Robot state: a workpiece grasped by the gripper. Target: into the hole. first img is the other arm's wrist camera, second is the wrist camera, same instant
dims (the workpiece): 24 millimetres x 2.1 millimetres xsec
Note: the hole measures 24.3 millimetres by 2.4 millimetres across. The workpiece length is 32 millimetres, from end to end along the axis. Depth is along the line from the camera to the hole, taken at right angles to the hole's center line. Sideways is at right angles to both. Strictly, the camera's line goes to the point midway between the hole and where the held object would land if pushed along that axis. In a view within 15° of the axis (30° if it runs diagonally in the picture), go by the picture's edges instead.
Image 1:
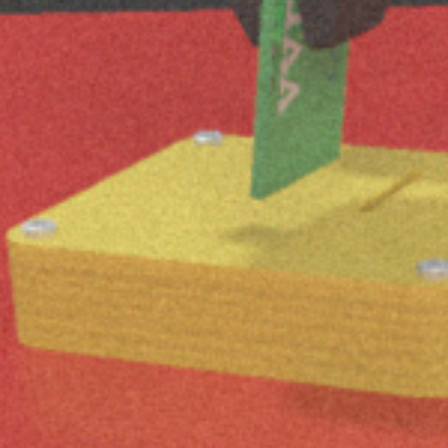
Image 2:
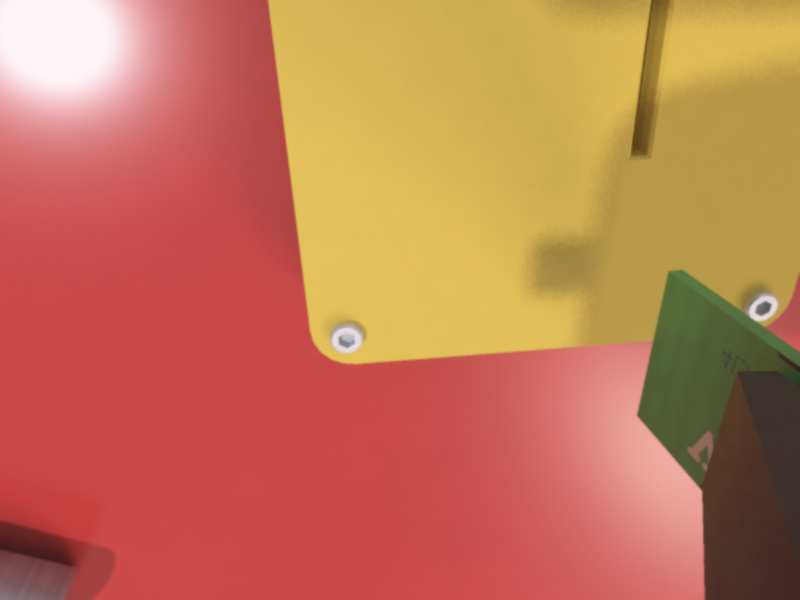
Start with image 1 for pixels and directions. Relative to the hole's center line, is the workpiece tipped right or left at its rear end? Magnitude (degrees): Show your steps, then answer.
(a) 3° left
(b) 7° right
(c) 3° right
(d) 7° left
Leading end at (295, 178)
10 mm back along its center line: (300, 112)
If it were straight, that would be at (292, 111)
The difference has a component of 8.6 px right
At about 6.96 px/mm, that's 8.6 / 6.96 = 1.2 mm
Its rear end leans asin(1.2 / 10) = 7° that way, so its leading end points left
=> b

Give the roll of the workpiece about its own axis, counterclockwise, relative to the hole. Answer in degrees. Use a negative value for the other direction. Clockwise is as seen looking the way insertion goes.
-2

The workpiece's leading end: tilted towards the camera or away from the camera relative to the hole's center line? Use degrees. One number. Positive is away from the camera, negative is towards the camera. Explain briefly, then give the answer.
Leading end at (295, 178)
10 mm back along its center line: (300, 112)
If it were straight, that would be at (292, 111)
The difference has a component of 1.0 px towards the camera
At about 1.7 px/mm, that's 1.0 / 1.7 = 0.6 mm
Its rear end leans asin(0.6 / 10) = 3° that way, so its leading end points away from the camera
=> +3

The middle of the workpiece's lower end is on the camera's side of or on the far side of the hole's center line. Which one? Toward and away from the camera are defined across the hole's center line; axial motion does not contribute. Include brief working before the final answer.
Image 1: leading end at (295, 178), hole at (390, 190)
Image 2: leading end at (657, 346), hole at (652, 65)
Let g be the gap along the axis, d the offset away from image 1's camera, and s the offset to the right in image 1
s ≈ -14.5 mm
In image 1 it looks 2.2 mm out along the axis: 0.96 g + 0.28 d + 0.01 s = 2.2
In image 2 it looks 17.0 mm out along the axis: 0.44 g - 0.63 d + 0.64 s = 17.0
Solving: g = 12.1 mm, d = -33.2 mm
=> Camera's side

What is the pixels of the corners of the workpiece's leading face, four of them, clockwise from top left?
(249, 198), (327, 156), (339, 159), (262, 201)

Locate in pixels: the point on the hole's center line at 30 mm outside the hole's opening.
(384, 6)

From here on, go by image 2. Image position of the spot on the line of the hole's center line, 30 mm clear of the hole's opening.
(796, 114)

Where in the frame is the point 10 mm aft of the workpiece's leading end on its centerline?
(701, 387)

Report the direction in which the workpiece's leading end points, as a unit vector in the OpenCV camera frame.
[-0.21, -0.46, 0.86]

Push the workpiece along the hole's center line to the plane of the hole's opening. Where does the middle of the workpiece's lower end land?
(624, 305)

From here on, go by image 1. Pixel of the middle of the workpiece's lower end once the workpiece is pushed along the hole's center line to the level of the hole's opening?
(300, 256)
